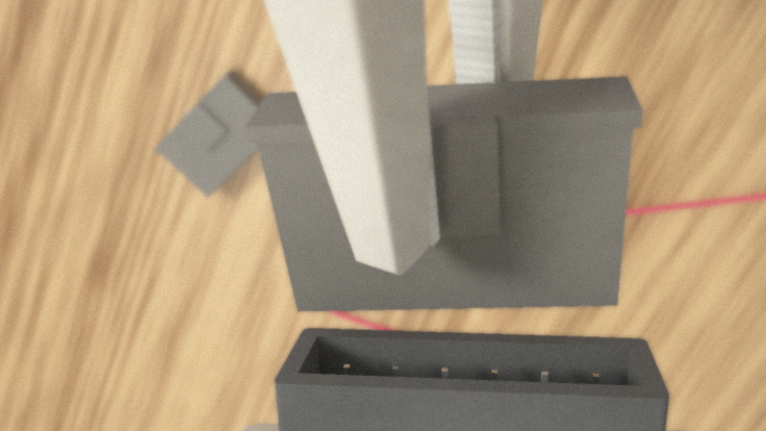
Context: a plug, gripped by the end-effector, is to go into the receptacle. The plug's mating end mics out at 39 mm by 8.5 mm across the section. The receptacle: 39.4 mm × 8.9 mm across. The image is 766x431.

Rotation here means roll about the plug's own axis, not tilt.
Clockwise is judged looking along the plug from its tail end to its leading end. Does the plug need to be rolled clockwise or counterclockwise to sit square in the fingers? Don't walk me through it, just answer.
clockwise
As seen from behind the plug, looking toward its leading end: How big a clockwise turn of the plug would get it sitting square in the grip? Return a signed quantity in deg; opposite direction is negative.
27.5
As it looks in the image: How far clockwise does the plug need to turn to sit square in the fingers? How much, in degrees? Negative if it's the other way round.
27.5
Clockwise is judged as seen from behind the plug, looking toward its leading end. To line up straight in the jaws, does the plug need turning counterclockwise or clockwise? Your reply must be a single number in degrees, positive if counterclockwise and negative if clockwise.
-27.5
